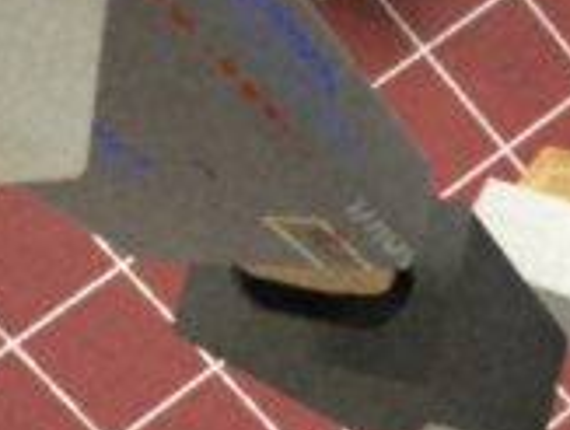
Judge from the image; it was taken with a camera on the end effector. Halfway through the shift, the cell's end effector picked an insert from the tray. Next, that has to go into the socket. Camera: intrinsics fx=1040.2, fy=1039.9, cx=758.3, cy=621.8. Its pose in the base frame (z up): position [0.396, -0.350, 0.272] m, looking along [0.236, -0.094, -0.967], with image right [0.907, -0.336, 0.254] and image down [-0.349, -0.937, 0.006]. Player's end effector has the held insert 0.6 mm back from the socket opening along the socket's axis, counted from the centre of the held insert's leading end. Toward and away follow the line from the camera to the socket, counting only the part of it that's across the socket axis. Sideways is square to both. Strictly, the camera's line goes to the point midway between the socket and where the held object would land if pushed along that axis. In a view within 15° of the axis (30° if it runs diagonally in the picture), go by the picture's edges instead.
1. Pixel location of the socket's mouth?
(321, 269)
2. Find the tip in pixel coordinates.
(353, 274)
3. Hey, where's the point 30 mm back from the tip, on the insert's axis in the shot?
(121, 70)
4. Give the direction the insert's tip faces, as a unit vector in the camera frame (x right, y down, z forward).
[0.08, 0.08, 0.99]
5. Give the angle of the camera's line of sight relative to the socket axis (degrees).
34.6°
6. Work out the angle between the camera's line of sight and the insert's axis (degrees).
33.4°
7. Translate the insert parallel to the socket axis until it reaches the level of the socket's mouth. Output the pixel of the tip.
(356, 277)
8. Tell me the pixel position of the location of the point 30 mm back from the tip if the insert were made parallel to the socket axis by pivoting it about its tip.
(121, 70)
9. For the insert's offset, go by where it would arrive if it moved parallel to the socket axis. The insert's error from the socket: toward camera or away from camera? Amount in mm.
Toward camera, 3 mm.
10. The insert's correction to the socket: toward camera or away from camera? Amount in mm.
Away from camera, 3 mm.
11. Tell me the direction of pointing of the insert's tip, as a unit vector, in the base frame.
[0.28, -0.19, -0.94]
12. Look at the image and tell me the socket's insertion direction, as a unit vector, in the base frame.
[0.28, -0.19, -0.94]
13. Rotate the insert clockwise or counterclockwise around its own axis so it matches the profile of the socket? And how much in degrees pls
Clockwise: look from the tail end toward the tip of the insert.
Clockwise, 8.5°
